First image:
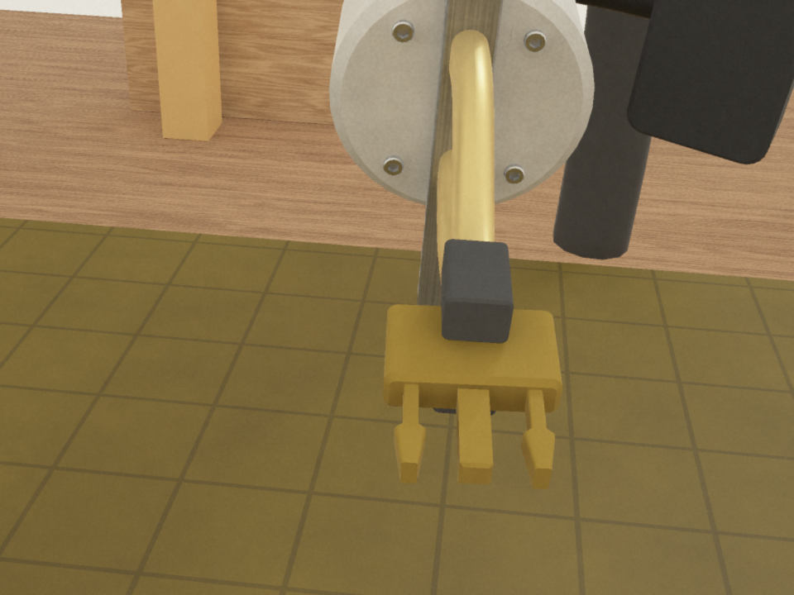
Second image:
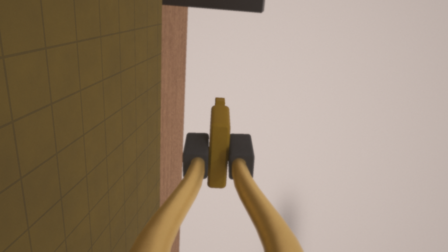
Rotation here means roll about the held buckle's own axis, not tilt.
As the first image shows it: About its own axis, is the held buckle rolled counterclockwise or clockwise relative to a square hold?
Counterclockwise

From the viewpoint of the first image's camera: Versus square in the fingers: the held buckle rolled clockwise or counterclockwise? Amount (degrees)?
Counterclockwise, 2°

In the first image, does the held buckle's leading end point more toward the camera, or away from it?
Toward

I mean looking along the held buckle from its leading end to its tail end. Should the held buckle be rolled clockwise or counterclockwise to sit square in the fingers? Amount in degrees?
Clockwise, 2°
